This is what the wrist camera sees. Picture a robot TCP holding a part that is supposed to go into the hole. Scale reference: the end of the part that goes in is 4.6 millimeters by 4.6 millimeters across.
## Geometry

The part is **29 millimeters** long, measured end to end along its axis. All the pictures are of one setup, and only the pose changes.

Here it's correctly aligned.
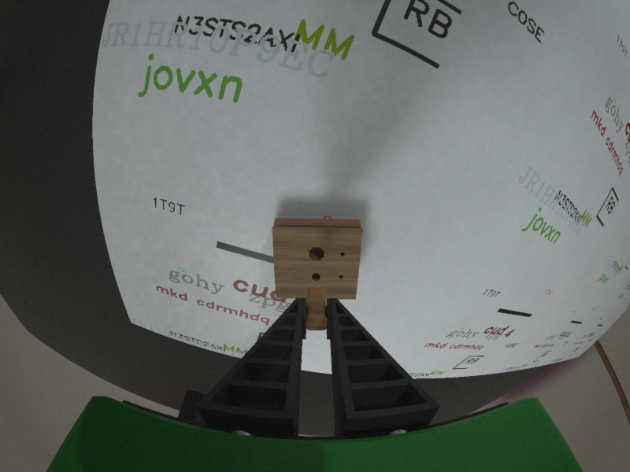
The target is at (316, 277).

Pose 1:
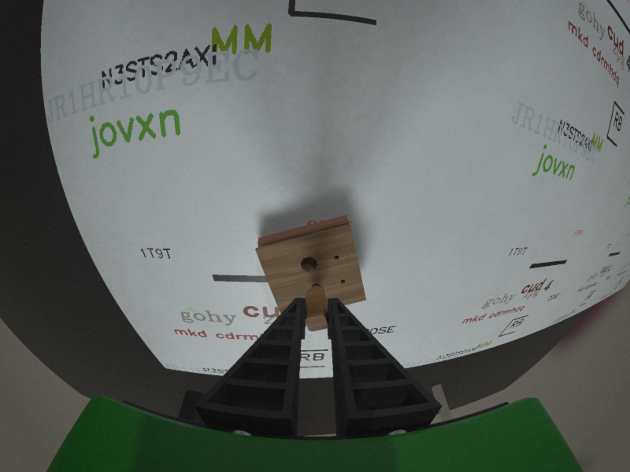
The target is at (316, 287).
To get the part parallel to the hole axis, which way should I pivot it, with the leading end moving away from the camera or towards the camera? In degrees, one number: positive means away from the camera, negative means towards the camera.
0

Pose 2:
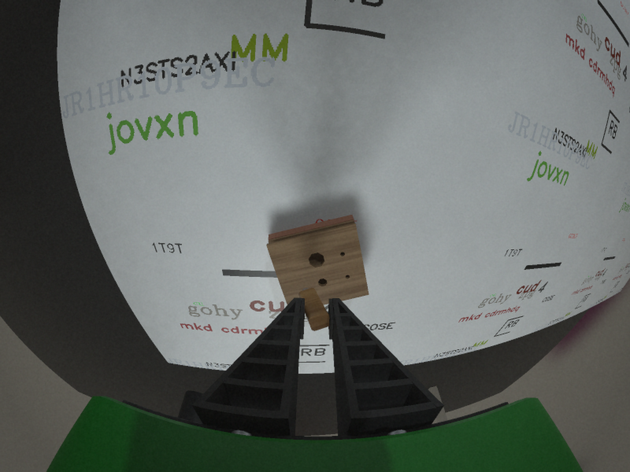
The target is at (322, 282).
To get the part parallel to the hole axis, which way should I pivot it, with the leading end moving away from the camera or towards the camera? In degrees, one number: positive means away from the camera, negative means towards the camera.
-4

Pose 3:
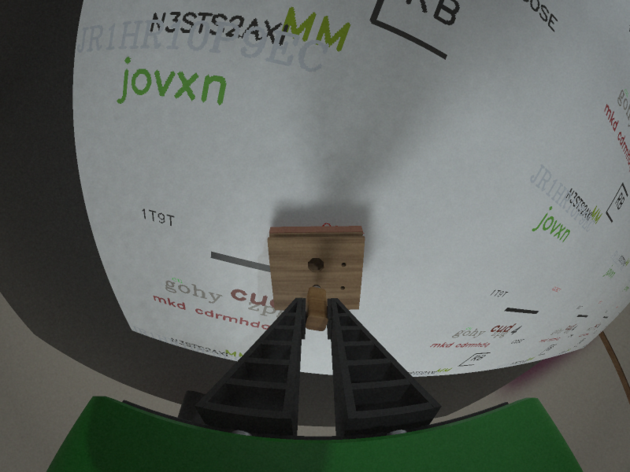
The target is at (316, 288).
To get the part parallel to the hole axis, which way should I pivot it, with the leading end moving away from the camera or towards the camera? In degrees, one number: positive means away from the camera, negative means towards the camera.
-2

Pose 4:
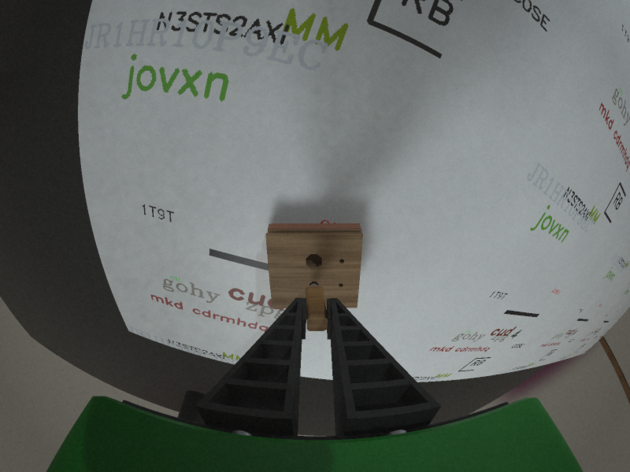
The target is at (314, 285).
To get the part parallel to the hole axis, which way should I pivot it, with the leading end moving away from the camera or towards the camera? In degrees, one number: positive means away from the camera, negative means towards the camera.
4

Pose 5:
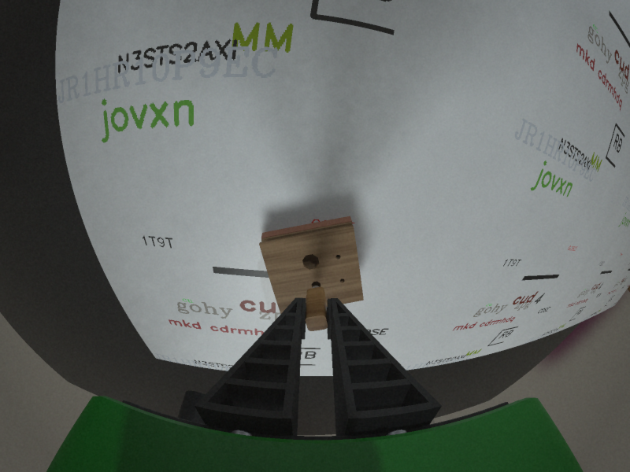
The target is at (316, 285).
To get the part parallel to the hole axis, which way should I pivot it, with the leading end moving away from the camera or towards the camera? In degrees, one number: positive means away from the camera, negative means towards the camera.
0

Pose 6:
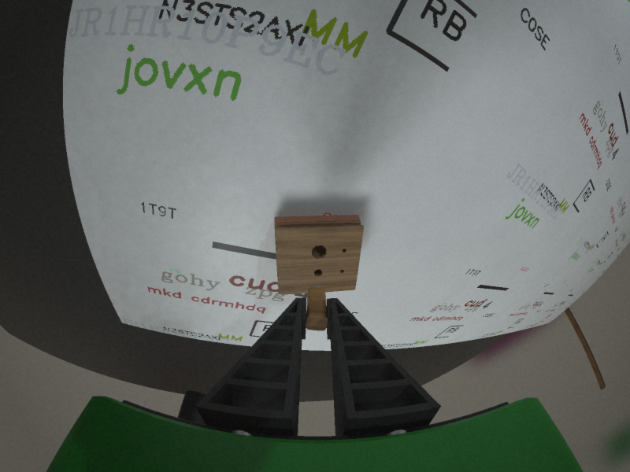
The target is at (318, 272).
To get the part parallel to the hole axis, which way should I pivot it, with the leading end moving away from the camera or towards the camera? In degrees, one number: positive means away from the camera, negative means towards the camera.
-9

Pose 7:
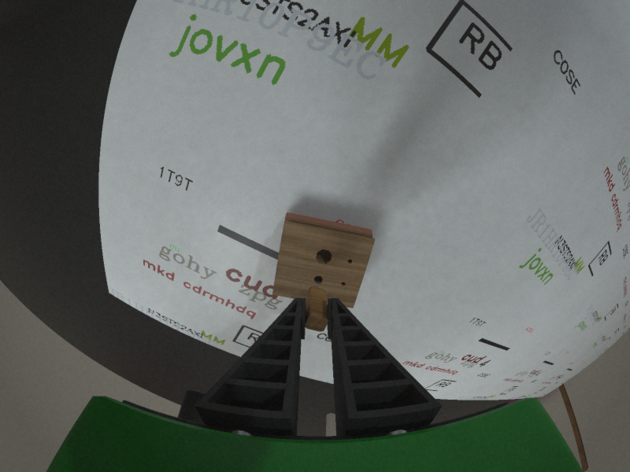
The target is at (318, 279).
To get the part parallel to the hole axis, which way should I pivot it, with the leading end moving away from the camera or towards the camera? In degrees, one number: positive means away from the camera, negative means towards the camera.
1
